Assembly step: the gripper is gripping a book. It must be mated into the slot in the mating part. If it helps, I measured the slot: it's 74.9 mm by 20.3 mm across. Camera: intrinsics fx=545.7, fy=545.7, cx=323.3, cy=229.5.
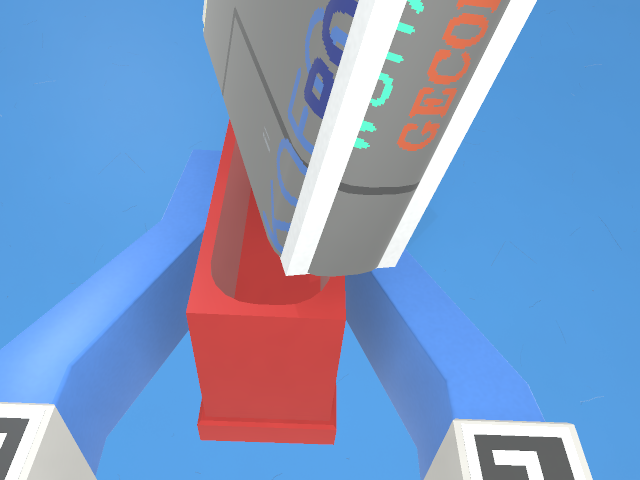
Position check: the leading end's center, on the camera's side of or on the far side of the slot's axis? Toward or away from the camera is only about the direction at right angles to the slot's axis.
camera's side

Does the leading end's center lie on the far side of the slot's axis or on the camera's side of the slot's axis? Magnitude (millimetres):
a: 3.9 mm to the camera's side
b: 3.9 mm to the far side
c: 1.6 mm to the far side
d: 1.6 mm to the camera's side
a

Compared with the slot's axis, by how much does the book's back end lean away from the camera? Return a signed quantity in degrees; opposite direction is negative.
0

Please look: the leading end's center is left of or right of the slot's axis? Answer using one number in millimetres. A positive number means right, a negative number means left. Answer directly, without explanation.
-0.2

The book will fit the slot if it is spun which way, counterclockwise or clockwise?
clockwise

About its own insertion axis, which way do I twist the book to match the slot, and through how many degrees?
Clockwise, through 18 degrees.
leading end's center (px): [281, 121]
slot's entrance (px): [281, 158]
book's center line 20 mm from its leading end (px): [305, 19]
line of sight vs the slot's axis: 52 degrees
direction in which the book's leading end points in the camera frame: [-0.25, 0.69, 0.68]
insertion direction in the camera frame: [-0.07, 0.70, 0.71]
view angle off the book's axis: 56 degrees
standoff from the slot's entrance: 11.6 mm
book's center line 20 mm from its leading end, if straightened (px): [282, 16]
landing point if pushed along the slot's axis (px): [280, 170]
